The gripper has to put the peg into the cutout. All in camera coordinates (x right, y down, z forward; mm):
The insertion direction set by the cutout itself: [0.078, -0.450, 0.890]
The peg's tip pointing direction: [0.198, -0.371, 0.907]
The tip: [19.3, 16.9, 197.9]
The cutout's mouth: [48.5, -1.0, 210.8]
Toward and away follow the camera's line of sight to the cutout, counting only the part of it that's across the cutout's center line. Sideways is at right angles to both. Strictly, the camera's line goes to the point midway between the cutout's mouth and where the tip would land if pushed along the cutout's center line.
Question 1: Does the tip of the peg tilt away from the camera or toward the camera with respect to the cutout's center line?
away

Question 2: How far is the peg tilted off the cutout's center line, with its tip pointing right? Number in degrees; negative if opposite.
6

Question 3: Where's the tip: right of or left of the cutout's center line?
left

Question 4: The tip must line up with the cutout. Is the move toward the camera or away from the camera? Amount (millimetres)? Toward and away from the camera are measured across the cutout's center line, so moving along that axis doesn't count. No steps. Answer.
toward, 4.5 mm
